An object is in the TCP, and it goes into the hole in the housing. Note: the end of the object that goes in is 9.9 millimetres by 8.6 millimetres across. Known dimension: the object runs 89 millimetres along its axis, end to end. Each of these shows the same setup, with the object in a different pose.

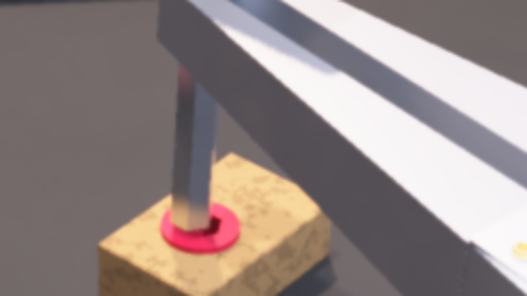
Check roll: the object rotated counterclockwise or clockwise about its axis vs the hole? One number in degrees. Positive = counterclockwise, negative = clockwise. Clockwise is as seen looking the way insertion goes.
0
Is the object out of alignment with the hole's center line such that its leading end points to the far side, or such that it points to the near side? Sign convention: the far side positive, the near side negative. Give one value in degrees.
-2
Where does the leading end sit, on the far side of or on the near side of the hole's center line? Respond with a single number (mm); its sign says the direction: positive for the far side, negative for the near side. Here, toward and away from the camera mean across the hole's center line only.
-1.2
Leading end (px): (190, 220)
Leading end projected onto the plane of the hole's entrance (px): (190, 227)
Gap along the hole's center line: 1.8 mm

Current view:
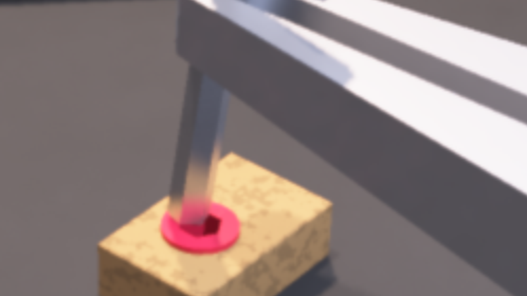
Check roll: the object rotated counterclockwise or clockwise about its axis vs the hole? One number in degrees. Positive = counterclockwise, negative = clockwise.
-14
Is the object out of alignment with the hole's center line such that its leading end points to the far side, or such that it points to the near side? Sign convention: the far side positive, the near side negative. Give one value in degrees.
5
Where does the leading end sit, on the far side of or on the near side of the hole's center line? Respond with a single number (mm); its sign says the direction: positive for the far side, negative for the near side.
2.9
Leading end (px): (188, 213)
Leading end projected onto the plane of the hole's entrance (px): (188, 215)
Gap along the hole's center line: 0.7 mm

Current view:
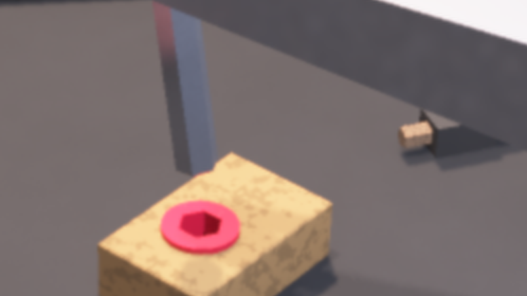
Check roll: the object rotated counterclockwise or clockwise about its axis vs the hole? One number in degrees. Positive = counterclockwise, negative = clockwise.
0
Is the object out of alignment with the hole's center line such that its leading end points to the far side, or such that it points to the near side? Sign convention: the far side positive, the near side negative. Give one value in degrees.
-2
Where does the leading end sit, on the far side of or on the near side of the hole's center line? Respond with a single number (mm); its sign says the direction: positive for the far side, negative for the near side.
-1.2
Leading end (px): (197, 166)
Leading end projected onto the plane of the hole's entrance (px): (195, 227)
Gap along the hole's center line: 16.8 mm

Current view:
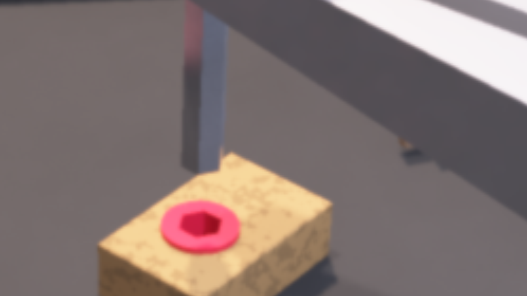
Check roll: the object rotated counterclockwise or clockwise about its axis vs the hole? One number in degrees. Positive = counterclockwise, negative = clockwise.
0
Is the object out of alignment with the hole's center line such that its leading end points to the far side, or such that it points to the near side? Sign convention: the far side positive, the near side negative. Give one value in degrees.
0
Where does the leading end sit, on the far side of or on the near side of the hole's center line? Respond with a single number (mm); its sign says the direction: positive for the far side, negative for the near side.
0.0
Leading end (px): (202, 164)
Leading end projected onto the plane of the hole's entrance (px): (200, 224)
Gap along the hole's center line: 16.4 mm

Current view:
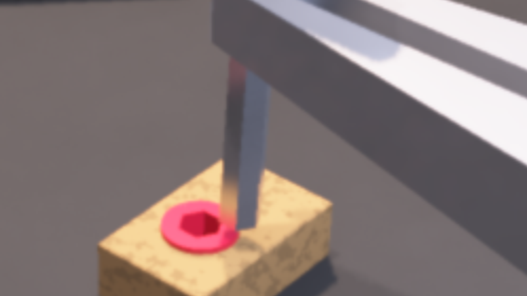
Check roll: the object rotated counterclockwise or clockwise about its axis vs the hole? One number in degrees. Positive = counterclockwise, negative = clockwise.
-3
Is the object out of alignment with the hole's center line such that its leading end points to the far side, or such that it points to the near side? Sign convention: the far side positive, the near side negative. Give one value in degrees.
-2
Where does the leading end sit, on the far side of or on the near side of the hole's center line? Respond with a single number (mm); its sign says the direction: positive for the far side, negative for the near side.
-2.5
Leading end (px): (239, 220)
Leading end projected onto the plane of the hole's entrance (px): (238, 232)
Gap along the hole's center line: 3.2 mm

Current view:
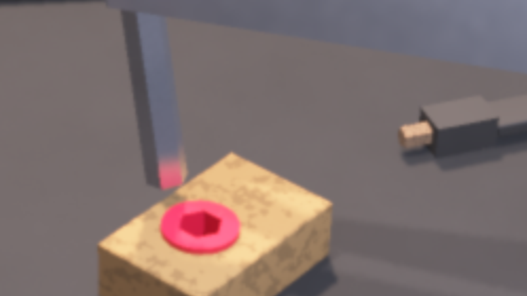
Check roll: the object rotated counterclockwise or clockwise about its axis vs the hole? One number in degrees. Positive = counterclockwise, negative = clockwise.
-2
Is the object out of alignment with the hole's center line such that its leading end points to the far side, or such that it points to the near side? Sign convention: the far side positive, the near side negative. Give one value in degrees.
-7
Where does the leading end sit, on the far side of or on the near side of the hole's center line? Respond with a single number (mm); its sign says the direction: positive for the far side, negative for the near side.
13.3
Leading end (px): (167, 180)
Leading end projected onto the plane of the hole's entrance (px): (166, 188)
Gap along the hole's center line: 2.1 mm
